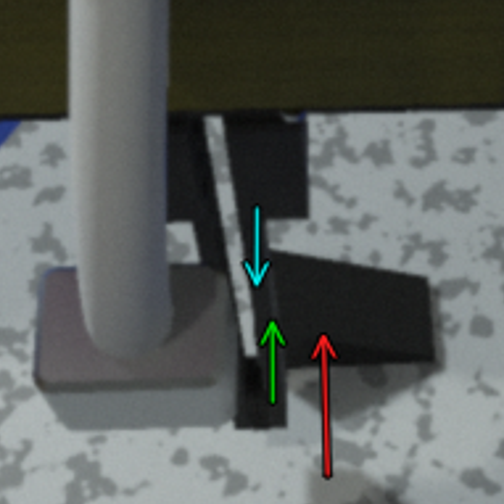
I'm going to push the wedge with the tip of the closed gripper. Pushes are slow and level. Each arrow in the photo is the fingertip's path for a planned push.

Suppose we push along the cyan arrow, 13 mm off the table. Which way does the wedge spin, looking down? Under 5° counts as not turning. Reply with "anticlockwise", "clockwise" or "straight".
anticlockwise
